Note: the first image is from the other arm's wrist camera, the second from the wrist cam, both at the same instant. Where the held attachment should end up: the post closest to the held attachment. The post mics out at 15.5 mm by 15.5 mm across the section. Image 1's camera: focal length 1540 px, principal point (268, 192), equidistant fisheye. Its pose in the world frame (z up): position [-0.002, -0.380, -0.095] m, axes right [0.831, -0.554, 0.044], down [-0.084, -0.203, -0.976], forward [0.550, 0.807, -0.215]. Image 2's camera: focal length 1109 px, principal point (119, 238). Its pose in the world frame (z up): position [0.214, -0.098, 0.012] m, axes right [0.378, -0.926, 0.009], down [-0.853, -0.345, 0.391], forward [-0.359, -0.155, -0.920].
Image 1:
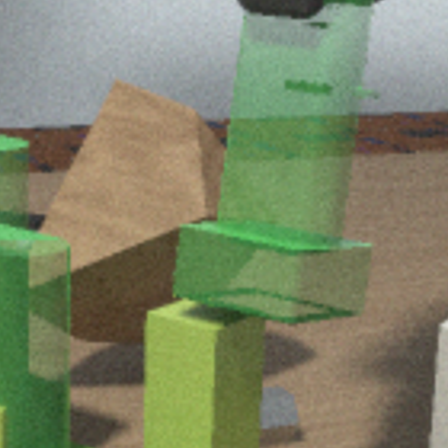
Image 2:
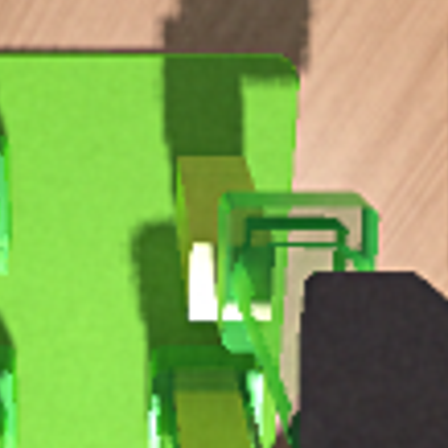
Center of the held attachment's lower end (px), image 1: (269, 305)
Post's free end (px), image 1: (206, 311)
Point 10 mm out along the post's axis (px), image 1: (208, 258)
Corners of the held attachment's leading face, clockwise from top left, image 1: (167, 295), (250, 287), (367, 314), (290, 325)
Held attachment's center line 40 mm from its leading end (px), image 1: (298, 85)
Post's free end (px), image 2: (232, 282)
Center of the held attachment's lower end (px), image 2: (288, 260)
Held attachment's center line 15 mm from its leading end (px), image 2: (302, 284)
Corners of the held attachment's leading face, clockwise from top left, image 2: (219, 191), (363, 191), (355, 328), (215, 328)
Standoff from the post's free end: 0.0021 m
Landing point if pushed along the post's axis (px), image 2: (286, 256)
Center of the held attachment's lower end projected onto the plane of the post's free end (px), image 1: (268, 316)

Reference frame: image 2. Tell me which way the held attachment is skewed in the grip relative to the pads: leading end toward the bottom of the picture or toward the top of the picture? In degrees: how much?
Down, 12°

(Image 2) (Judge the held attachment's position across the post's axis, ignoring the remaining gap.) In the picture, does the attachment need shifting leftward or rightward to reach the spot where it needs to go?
It needs shifting leftward.

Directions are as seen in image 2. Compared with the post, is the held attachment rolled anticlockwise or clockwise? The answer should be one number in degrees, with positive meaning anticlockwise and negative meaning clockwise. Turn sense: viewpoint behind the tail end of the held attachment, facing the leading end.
0

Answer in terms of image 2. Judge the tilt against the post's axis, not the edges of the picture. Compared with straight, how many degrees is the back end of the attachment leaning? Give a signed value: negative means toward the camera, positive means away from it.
-8°

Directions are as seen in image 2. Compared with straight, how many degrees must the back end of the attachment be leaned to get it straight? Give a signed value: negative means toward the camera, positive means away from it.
+8°

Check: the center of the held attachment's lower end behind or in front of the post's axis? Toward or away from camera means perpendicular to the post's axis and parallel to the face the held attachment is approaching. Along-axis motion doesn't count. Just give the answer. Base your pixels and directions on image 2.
In front

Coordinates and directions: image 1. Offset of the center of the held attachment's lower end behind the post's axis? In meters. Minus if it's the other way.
-0.0011

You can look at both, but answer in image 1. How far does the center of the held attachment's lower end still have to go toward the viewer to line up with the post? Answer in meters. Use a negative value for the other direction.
-0.0011

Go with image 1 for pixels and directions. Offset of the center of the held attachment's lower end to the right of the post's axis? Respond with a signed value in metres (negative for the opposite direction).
0.0113

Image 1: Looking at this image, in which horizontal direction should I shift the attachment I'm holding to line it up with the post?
To the left.
